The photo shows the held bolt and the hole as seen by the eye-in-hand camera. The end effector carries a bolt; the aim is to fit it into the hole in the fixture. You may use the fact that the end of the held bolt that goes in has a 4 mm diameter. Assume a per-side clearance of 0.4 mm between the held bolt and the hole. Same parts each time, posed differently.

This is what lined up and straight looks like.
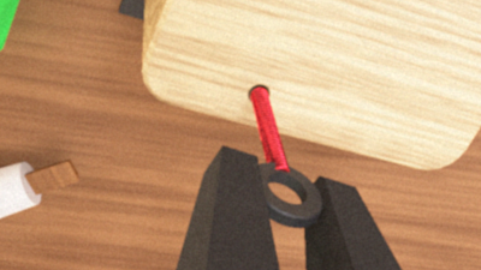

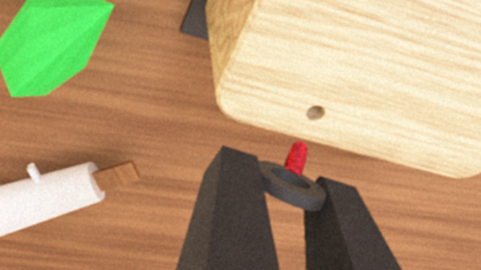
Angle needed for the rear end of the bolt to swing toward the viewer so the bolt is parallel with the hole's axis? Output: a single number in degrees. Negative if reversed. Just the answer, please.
-32

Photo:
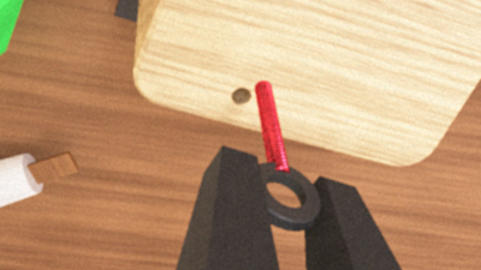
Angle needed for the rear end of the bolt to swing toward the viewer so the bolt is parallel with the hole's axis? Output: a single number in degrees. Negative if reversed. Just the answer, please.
+3

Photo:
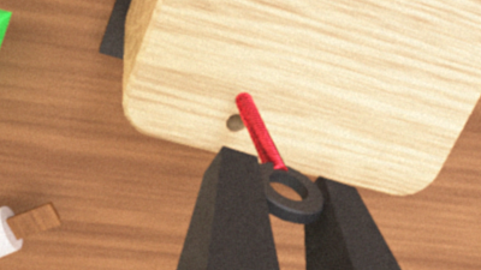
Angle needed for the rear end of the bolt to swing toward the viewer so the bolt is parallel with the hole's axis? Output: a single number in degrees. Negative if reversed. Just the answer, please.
+4

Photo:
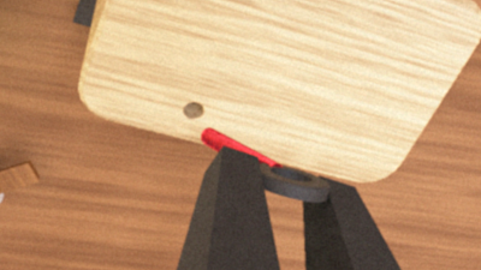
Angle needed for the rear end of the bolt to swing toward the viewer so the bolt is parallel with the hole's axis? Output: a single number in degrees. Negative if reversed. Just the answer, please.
-21

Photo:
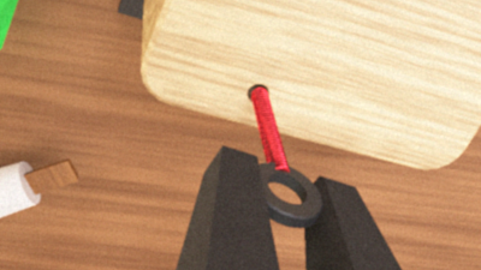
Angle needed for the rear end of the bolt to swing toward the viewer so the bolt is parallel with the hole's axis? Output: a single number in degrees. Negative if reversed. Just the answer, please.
0

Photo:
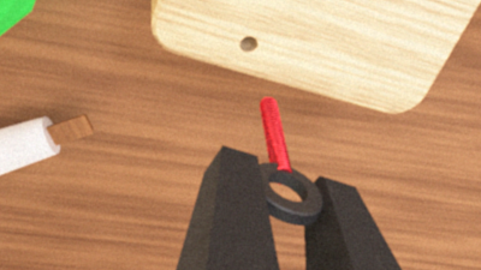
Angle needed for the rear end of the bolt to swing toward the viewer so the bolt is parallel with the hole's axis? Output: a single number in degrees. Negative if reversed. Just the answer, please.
-6

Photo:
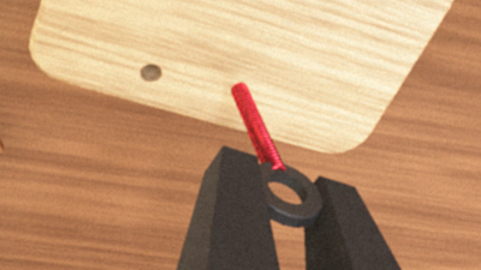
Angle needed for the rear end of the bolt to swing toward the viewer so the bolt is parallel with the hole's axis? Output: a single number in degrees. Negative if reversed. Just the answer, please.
+1
